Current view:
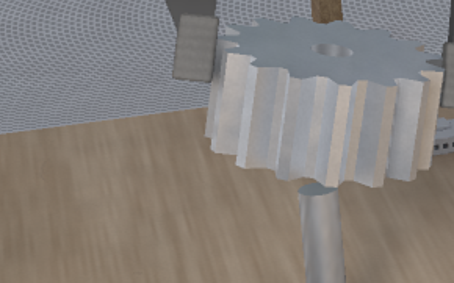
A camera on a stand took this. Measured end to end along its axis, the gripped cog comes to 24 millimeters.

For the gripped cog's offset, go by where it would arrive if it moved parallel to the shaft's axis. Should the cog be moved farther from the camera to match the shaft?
Yes
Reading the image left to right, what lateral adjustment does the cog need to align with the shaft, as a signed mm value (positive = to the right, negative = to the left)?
-1.1 mm
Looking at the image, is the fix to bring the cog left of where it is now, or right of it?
The fix is to bring it left.
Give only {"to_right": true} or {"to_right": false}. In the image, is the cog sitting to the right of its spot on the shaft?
{"to_right": true}
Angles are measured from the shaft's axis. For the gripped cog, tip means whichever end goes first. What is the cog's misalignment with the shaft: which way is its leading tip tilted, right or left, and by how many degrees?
Left, 12.3 degrees
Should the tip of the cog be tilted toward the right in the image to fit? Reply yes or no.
yes
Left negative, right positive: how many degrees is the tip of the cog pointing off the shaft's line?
-12.3°
